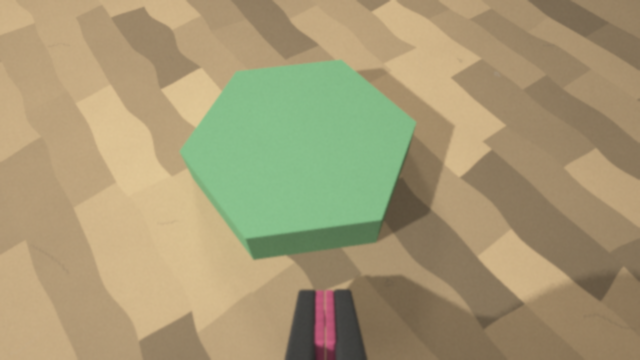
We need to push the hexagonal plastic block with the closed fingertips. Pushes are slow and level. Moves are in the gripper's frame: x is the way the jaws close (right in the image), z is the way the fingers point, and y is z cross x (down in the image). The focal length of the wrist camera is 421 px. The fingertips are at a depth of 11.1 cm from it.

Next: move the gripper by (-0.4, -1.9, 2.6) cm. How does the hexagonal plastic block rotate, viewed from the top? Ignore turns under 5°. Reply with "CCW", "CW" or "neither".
neither

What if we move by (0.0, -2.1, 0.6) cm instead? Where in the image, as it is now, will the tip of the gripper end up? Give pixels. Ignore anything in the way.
(324, 229)
